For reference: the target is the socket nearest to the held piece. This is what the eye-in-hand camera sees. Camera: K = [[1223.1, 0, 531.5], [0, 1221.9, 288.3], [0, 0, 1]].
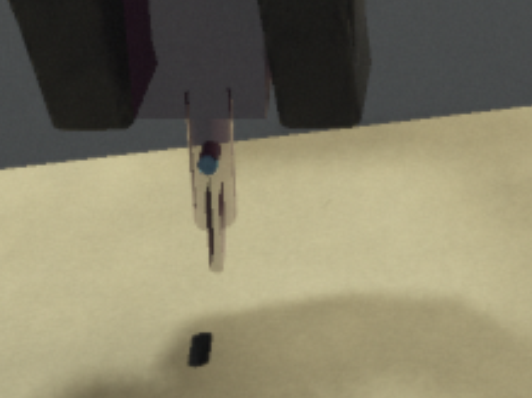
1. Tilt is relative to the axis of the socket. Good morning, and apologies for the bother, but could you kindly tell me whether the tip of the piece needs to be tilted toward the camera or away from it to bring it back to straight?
Toward

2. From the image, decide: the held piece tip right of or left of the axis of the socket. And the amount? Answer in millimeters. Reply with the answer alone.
Right, 3.6 mm

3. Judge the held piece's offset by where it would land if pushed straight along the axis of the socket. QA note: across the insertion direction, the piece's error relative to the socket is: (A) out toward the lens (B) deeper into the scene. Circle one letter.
B

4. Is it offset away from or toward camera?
Away

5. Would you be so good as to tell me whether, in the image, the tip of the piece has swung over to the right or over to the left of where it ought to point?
It has swung 7° over to the left.

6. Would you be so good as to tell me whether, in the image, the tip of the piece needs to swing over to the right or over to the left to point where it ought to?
It needs to swing 7° over to the right.

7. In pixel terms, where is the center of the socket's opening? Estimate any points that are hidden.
(200, 349)

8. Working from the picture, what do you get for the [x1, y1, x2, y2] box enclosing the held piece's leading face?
[209, 246, 227, 273]

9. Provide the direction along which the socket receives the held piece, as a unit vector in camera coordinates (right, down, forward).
[0.07, 0.90, 0.44]

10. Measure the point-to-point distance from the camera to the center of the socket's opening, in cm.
13.0 cm

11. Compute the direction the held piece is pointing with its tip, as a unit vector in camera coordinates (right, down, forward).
[-0.05, 0.90, 0.44]

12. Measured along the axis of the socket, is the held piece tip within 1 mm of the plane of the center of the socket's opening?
No

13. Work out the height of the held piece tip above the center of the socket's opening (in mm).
7.4 mm

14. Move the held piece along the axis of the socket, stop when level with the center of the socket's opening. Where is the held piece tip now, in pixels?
(230, 322)

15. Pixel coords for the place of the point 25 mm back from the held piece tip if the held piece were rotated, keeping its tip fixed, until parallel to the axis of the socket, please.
(171, 21)

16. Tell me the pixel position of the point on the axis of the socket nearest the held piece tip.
(186, 284)
